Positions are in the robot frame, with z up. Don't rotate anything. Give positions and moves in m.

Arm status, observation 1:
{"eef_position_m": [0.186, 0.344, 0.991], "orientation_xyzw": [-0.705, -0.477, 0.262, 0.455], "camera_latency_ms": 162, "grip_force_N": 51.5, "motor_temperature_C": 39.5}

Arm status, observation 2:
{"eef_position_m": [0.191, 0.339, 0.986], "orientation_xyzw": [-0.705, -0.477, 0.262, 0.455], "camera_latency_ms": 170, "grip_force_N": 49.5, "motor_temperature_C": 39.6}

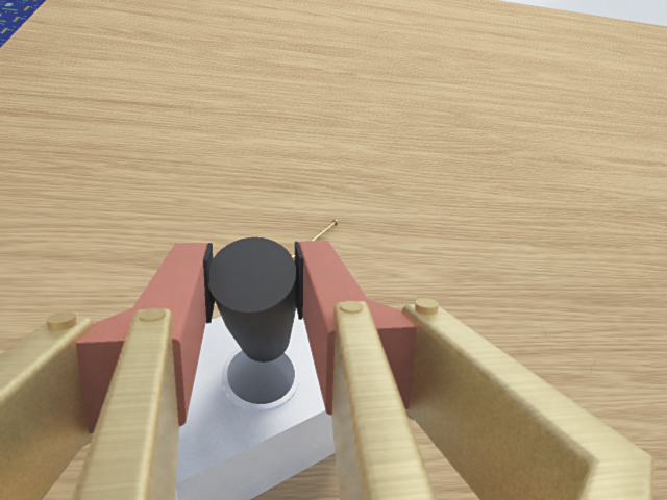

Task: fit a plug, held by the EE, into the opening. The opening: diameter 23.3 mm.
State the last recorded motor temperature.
39.6 C
